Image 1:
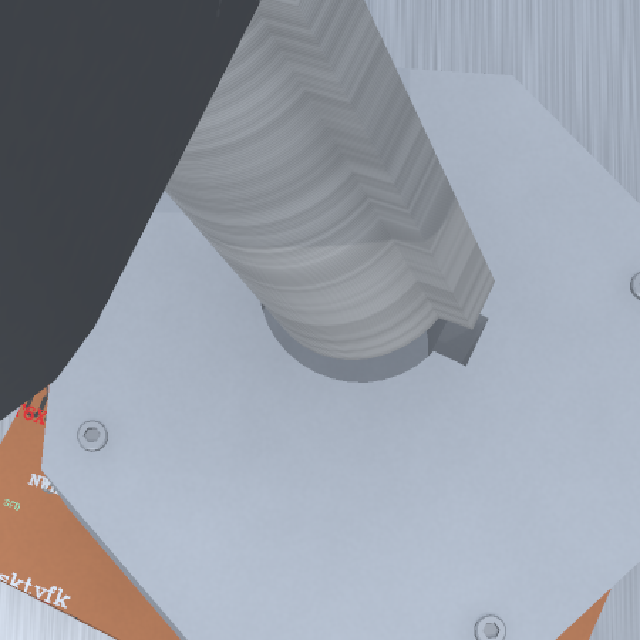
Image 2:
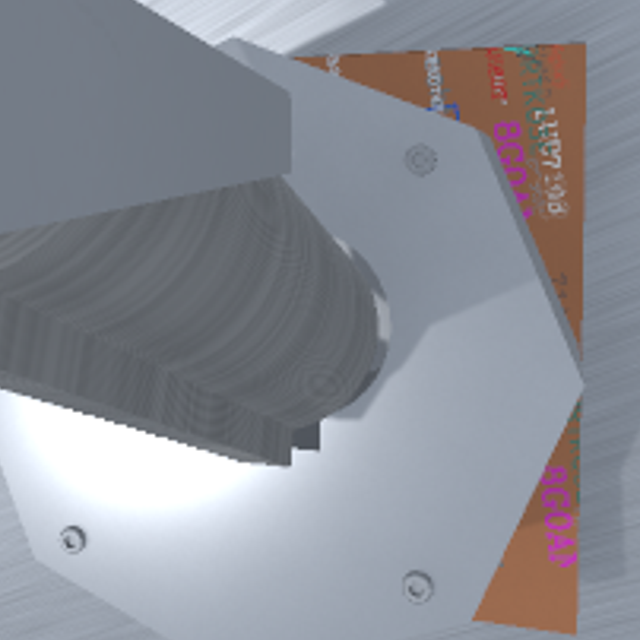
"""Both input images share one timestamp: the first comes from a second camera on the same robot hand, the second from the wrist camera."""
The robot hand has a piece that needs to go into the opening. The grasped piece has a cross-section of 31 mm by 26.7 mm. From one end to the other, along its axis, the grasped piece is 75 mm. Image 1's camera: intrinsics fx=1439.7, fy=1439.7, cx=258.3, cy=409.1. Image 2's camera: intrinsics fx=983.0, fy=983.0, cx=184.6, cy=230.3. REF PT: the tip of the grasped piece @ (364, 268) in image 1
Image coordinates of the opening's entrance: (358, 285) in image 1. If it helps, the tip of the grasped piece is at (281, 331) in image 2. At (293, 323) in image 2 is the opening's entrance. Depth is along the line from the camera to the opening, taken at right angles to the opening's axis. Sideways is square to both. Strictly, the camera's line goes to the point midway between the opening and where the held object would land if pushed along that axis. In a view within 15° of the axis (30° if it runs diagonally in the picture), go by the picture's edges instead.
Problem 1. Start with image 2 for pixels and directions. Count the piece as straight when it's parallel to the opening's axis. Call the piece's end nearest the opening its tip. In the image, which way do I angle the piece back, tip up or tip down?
Tip up
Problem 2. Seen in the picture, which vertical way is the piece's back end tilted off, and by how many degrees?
Up, 20°
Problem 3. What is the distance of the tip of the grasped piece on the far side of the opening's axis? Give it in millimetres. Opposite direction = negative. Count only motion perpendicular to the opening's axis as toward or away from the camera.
-0.1
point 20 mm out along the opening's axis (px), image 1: (372, 236)
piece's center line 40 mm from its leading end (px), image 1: (266, 119)
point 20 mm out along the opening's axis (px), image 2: (252, 346)
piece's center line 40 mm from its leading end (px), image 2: (160, 243)
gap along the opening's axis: 7.2 mm
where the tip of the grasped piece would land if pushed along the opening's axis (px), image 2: (294, 324)
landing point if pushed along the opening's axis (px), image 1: (360, 285)
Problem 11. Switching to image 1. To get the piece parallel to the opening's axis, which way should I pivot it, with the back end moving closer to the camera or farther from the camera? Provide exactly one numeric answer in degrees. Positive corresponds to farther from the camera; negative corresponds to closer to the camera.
0
